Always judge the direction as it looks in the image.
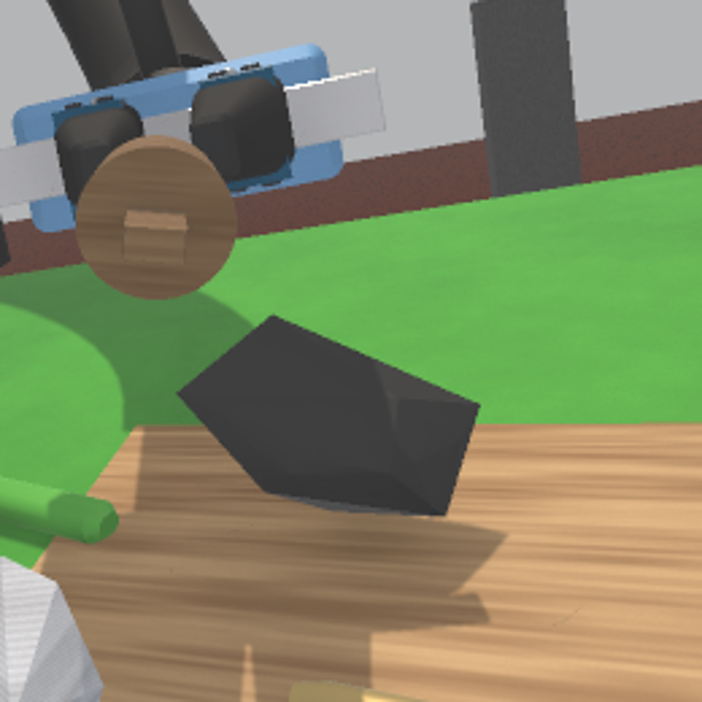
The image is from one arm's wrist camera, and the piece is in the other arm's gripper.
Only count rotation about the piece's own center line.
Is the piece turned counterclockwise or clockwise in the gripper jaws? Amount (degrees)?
15° clockwise
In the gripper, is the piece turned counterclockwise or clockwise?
Clockwise
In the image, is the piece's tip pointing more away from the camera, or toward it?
Toward
